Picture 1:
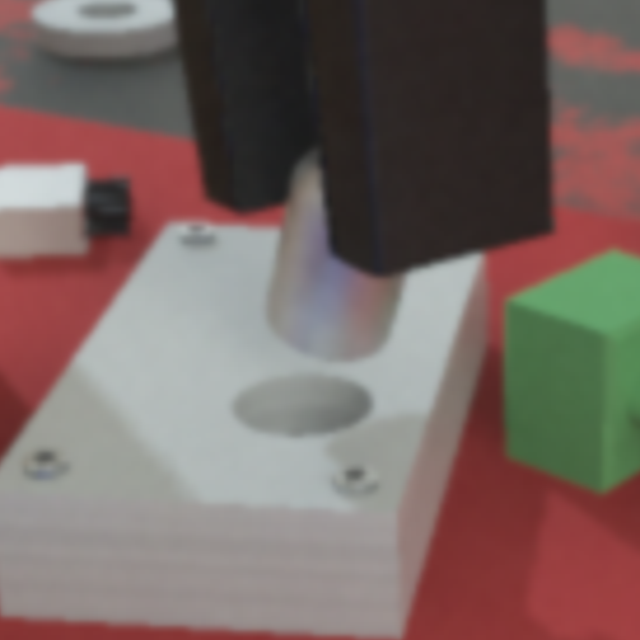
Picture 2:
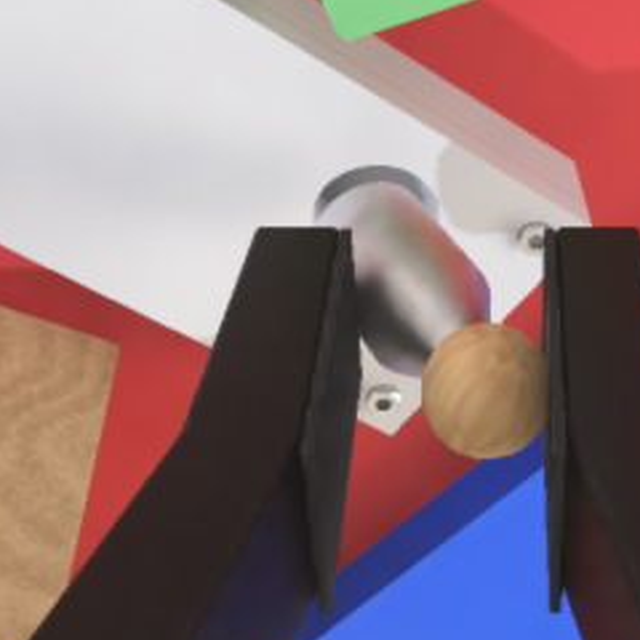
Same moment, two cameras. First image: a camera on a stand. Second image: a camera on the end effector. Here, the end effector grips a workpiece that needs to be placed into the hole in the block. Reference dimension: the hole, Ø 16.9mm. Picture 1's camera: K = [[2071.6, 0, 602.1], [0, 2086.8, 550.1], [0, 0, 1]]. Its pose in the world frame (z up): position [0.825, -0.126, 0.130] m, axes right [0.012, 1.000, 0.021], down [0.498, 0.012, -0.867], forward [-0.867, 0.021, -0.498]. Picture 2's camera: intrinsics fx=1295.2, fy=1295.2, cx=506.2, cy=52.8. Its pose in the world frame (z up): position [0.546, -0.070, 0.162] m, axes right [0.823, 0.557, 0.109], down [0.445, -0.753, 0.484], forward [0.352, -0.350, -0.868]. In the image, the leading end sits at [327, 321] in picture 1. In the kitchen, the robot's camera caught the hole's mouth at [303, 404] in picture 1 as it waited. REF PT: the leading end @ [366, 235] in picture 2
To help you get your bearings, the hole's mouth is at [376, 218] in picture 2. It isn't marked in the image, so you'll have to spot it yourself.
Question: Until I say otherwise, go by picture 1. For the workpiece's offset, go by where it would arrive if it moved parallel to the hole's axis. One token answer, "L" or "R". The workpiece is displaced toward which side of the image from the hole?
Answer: R
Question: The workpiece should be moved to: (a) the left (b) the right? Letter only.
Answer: a
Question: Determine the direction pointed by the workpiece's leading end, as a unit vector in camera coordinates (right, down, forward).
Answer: [-0.29, 0.67, 0.68]
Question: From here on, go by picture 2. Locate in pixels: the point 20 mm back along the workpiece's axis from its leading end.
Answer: [433, 320]
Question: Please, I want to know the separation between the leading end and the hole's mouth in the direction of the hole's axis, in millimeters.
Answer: 9
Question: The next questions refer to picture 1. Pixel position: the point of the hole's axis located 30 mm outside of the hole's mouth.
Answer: [289, 161]
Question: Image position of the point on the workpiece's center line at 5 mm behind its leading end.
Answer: [335, 288]
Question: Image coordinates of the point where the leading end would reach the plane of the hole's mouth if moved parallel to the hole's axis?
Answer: [330, 392]
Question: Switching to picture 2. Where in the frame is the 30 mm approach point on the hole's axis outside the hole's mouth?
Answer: [381, 376]
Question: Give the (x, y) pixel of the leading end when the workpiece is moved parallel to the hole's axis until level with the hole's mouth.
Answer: [365, 191]
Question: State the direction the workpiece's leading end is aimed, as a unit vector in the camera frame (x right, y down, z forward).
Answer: [-0.46, -0.37, 0.81]
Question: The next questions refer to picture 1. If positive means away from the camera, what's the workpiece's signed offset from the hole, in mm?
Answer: +3 mm
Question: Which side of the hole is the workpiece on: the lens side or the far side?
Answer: the far side
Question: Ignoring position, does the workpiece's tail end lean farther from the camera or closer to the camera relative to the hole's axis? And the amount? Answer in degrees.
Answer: 17° closer
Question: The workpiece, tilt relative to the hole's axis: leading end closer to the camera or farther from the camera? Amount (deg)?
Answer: 17° farther
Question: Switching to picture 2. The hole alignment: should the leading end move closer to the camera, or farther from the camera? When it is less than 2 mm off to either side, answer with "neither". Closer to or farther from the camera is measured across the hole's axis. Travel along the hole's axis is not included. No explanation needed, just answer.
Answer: Farther
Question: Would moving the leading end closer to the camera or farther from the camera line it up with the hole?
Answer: Farther
